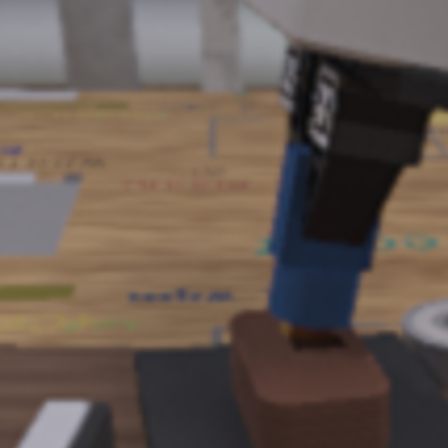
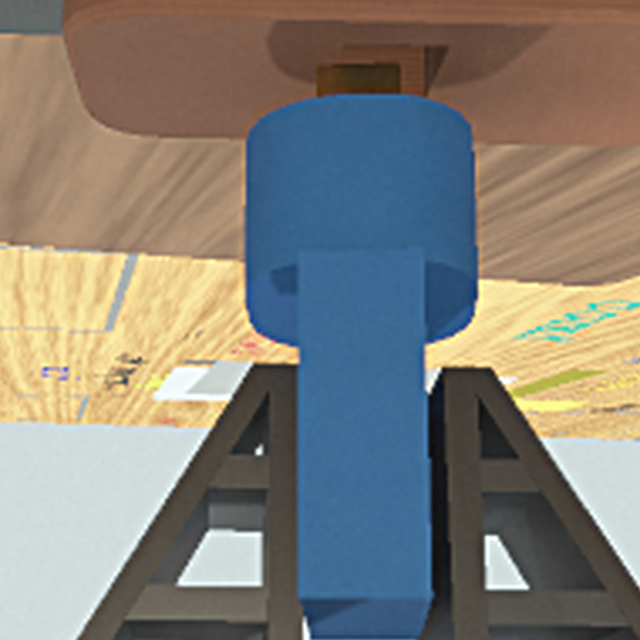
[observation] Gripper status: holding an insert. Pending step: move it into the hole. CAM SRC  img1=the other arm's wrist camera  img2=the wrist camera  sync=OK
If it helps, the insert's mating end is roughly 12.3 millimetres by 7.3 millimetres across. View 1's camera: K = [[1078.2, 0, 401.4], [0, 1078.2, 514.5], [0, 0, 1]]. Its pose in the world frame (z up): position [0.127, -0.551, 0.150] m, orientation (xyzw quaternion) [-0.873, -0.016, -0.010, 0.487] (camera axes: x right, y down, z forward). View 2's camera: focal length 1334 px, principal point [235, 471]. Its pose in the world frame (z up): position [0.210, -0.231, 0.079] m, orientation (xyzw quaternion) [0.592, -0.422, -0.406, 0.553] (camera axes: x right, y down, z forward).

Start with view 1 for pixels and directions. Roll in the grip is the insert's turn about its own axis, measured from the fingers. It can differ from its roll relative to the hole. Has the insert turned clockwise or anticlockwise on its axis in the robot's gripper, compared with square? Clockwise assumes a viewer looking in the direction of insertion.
anticlockwise
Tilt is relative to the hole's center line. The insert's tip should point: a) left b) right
b
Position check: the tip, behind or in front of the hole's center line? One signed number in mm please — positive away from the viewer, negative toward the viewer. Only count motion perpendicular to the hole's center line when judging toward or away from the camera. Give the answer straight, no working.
2
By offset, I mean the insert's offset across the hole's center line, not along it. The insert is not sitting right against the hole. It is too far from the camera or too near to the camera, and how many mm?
Too far from the camera, by 2 mm.
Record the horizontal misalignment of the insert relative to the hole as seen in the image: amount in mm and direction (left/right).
3 mm left
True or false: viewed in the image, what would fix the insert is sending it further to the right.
True
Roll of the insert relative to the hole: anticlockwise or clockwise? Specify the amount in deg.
anticlockwise, 6°
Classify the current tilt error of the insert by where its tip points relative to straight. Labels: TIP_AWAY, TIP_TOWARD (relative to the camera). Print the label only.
TIP_TOWARD
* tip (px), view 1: [305, 335]
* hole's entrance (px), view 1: [317, 342]
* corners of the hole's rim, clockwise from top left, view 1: [288, 338], [339, 334], [347, 347], [295, 351]
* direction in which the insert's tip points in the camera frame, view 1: [-0.22, 0.86, 0.47]
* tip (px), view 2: [358, 98]
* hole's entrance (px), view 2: [386, 73]
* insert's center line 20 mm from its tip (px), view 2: [360, 303]
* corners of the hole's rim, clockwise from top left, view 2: [343, 43], [450, 45], [424, 101], [329, 99]
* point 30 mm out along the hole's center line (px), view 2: [383, 407]
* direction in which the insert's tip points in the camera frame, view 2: [0.01, -0.97, 0.25]
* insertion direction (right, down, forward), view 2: [0.01, -1.00, 0.06]
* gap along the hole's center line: 1 mm
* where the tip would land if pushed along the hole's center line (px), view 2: [358, 84]
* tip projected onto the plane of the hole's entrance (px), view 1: [305, 340]
